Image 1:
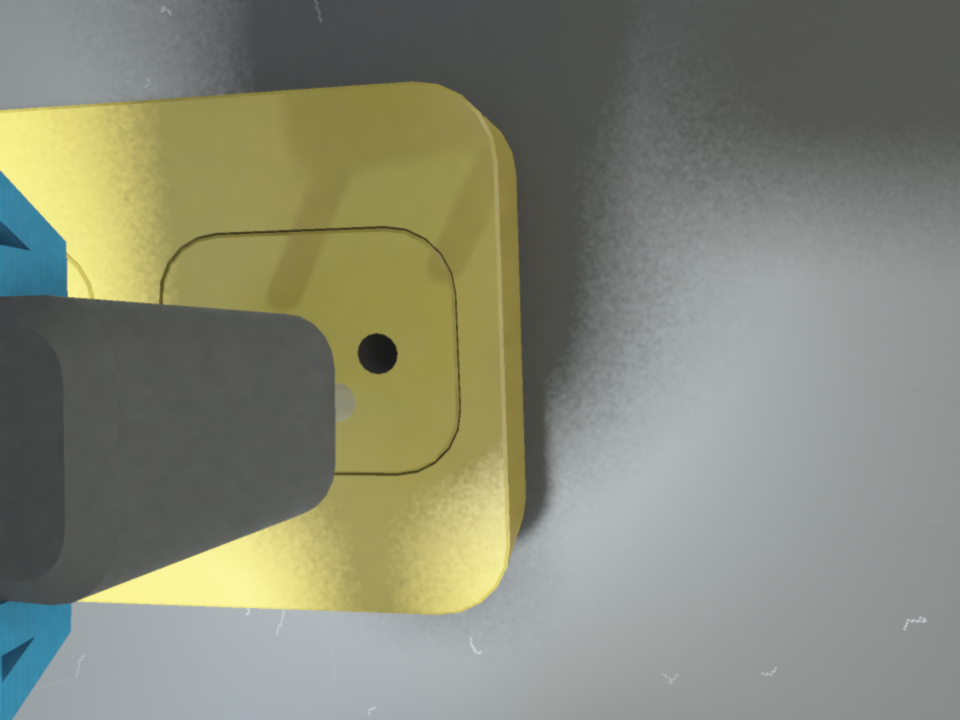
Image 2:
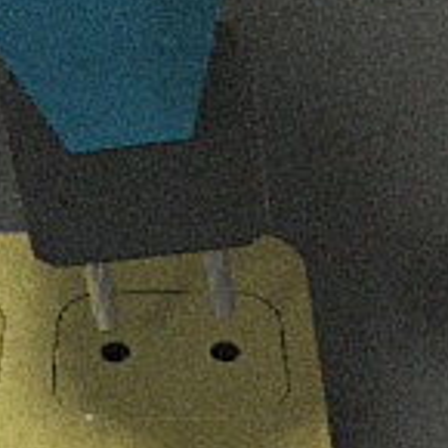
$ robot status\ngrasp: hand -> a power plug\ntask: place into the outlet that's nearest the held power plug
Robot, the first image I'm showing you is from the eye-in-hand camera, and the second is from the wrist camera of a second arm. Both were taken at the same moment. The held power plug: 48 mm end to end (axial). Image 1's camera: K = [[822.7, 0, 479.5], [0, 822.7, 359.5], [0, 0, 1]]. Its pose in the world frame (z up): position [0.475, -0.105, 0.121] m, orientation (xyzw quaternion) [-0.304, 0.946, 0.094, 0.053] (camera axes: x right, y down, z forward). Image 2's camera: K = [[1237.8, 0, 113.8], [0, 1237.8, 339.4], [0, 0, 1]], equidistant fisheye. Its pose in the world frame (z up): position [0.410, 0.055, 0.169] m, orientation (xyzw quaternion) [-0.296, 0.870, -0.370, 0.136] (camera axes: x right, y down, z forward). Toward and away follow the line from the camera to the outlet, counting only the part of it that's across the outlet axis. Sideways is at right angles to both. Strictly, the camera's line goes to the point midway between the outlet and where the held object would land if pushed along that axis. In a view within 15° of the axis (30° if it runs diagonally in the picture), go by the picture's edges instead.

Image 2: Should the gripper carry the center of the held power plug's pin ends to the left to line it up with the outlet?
no
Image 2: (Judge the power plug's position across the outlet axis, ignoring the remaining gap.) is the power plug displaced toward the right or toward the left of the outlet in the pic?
toward the left
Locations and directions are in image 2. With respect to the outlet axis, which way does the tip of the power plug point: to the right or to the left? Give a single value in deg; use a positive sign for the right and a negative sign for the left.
8
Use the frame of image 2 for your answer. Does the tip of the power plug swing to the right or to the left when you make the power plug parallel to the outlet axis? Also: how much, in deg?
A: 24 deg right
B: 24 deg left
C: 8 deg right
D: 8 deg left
D
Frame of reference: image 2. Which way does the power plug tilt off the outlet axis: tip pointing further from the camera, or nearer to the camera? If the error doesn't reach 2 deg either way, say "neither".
nearer
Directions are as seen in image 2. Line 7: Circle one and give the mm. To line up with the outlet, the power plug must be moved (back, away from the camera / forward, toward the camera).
Back, away from the camera, 3.9 mm
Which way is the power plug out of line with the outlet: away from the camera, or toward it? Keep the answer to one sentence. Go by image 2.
It is out of line toward the camera.
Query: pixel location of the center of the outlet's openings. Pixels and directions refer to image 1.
(307, 354)
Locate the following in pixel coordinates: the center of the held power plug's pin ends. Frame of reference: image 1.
(266, 401)
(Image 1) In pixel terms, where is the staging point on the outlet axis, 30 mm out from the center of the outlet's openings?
(191, 399)
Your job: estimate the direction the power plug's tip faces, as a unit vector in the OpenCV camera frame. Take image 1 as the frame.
[0.29, -0.01, 0.96]
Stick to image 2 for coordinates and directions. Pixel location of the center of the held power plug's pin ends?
(165, 319)
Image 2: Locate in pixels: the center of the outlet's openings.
(170, 351)
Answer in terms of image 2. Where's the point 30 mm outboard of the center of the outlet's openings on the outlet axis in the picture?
(172, 214)
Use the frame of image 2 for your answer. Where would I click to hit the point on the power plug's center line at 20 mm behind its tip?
(149, 215)
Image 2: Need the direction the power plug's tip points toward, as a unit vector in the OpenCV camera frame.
[0.15, 0.80, 0.58]
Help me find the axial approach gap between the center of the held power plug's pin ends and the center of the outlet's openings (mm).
11.2
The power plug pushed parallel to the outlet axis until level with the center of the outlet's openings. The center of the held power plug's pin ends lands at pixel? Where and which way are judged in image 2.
(164, 367)
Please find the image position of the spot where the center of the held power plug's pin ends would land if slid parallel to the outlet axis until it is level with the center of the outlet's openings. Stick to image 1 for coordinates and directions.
(301, 384)
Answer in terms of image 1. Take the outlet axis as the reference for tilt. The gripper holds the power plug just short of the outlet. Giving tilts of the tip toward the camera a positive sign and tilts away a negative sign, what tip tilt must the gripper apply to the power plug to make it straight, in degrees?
-5°
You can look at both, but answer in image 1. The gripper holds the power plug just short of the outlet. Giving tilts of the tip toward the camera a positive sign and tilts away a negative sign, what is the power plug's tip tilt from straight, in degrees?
+5°
